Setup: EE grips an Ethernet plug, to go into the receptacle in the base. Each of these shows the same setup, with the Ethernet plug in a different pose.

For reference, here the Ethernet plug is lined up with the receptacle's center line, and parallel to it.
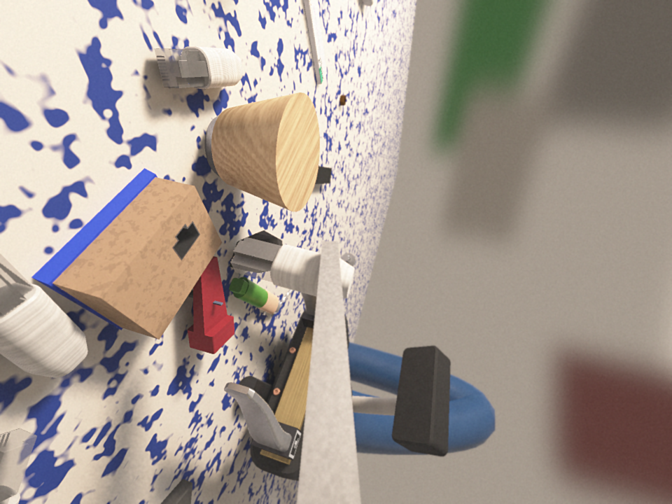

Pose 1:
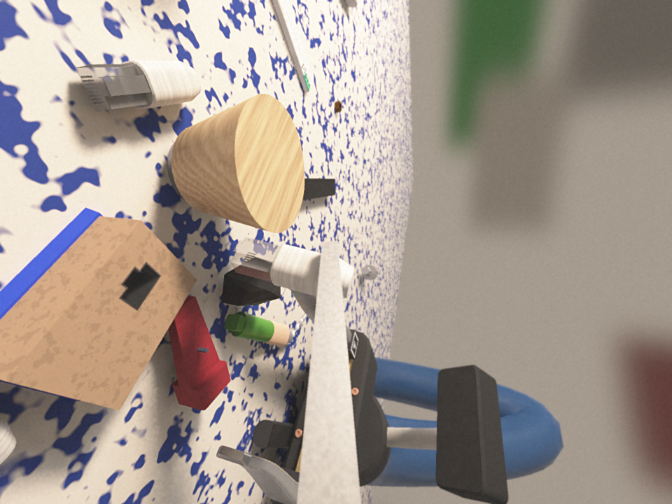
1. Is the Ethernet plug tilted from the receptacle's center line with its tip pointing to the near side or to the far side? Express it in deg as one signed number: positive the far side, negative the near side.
-6
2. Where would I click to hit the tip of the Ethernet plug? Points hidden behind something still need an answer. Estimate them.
(240, 254)
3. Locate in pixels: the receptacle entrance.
(141, 286)
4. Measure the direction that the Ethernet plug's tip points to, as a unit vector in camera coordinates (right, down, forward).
[-0.96, -0.24, 0.14]
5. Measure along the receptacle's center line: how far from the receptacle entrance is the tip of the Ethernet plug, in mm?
20.1 mm

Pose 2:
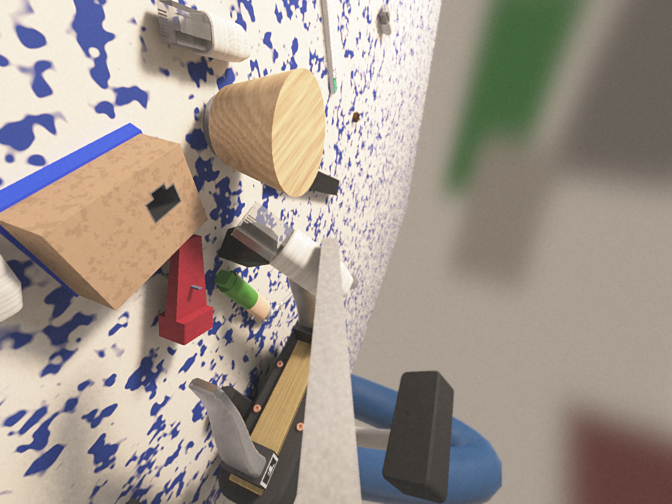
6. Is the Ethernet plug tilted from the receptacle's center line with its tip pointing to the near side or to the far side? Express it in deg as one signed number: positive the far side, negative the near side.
-29
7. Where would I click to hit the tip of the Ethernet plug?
(243, 217)
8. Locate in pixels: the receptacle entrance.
(164, 203)
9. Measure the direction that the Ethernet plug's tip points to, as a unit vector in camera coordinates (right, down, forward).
[-0.76, -0.58, -0.28]
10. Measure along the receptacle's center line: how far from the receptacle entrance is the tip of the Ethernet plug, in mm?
29.8 mm

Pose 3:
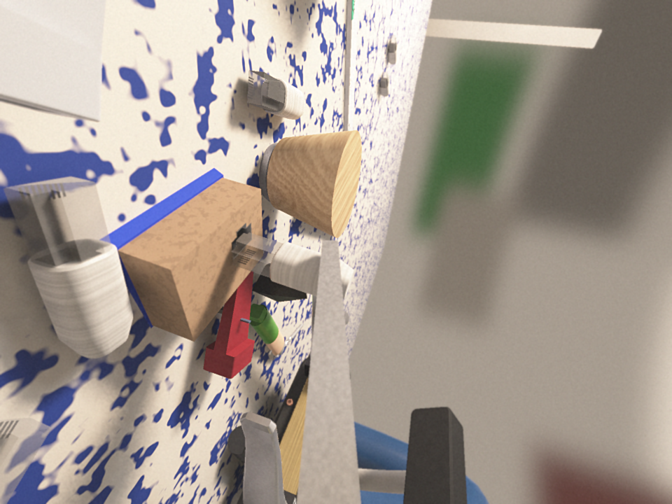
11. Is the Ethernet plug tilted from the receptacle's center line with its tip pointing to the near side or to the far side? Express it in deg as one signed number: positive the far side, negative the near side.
0
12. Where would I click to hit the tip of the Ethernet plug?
(240, 248)
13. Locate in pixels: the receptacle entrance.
(242, 240)
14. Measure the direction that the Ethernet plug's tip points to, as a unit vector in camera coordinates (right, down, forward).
[-0.94, -0.30, 0.14]
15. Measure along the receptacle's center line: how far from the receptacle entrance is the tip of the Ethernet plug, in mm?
0.8 mm

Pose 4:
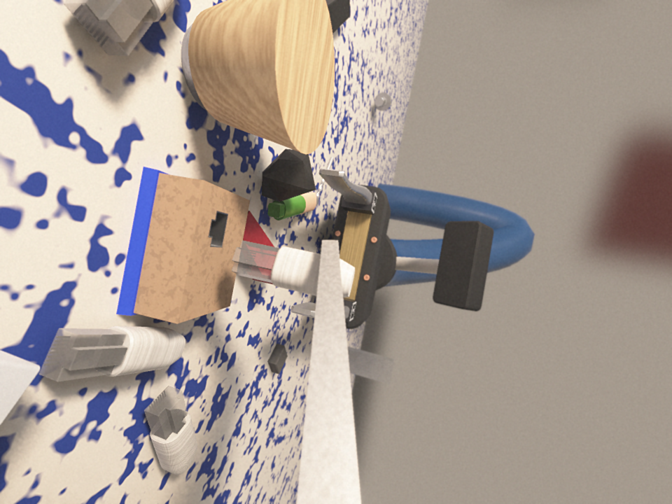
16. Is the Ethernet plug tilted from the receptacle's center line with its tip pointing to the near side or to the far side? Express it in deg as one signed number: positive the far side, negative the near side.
0
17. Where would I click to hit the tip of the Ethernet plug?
(240, 257)
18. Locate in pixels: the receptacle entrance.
(219, 229)
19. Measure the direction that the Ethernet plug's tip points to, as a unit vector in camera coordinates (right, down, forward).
[-0.97, -0.20, 0.15]
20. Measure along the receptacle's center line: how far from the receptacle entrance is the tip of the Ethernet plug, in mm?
9.9 mm

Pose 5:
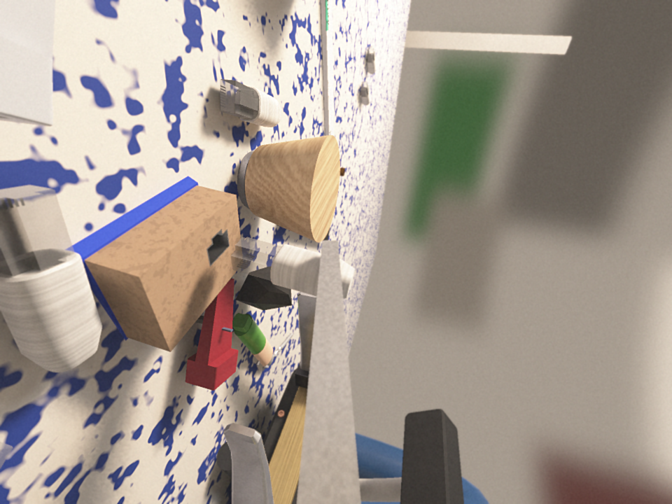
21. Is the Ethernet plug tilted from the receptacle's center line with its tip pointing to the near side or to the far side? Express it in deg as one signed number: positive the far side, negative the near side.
0
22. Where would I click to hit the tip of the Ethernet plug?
(239, 252)
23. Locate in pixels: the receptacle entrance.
(218, 247)
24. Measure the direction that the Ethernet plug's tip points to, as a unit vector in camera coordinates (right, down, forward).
[-0.96, -0.25, 0.12]
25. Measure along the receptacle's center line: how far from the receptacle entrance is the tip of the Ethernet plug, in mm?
8.2 mm

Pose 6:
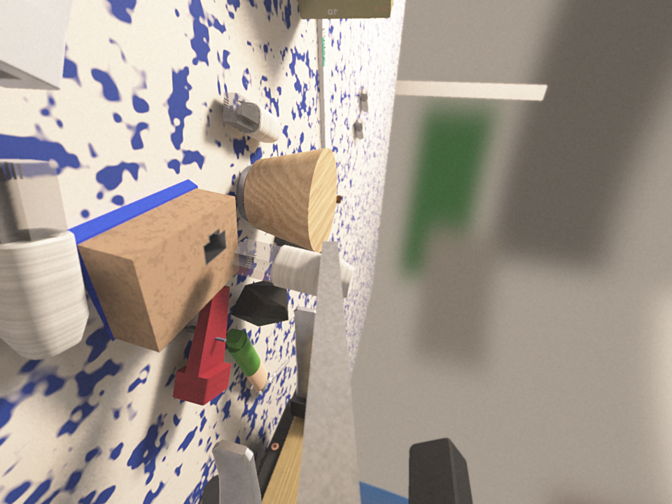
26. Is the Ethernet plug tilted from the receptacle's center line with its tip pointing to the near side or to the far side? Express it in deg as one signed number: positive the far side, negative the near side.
0
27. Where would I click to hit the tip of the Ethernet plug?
(240, 255)
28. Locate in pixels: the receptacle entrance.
(215, 247)
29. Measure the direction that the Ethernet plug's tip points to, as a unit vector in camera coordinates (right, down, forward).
[-0.96, -0.22, 0.15]
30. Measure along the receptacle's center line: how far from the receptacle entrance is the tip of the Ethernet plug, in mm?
8.7 mm

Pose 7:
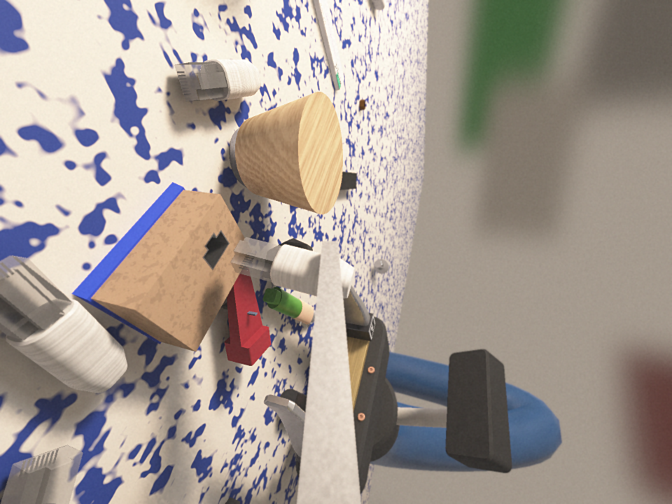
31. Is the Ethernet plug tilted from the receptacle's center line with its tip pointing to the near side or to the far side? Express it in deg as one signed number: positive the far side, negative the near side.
-7
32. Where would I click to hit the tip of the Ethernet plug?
(240, 254)
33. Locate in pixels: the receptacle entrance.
(216, 249)
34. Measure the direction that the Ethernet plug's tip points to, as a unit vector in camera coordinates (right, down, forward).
[-0.96, -0.24, 0.14]
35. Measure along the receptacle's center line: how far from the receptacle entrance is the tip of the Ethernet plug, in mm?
9.8 mm
